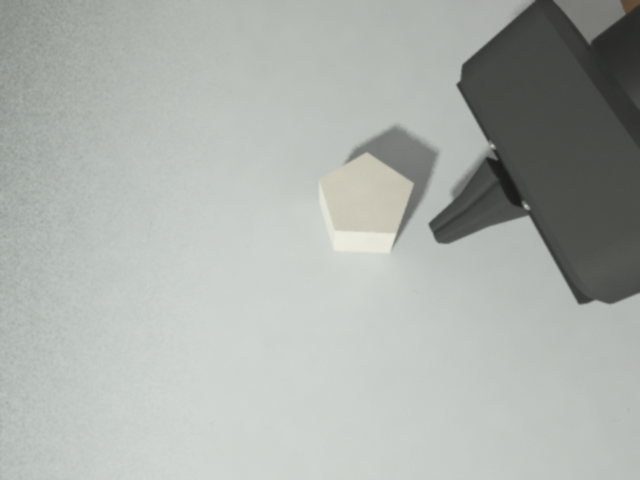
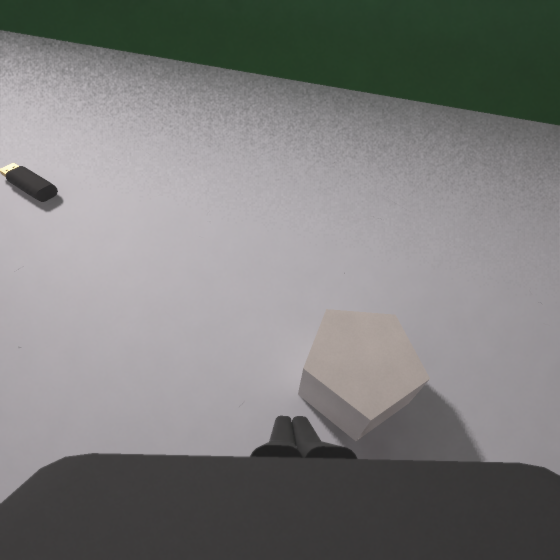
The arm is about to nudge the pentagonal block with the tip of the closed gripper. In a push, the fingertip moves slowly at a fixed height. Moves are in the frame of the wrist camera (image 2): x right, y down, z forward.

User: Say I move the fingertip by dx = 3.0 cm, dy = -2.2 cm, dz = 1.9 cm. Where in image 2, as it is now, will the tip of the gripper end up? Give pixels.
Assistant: [356, 366]

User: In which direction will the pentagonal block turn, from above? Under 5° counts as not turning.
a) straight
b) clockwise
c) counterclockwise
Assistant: a
